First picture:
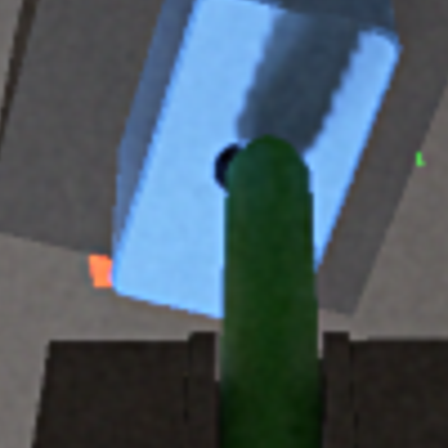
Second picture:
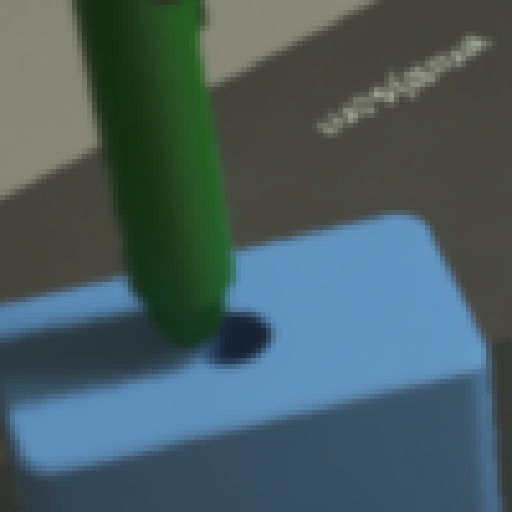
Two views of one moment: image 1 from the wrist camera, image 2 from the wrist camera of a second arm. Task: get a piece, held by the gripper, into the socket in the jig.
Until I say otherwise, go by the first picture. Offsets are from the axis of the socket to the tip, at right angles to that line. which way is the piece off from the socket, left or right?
right
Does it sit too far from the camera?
No.
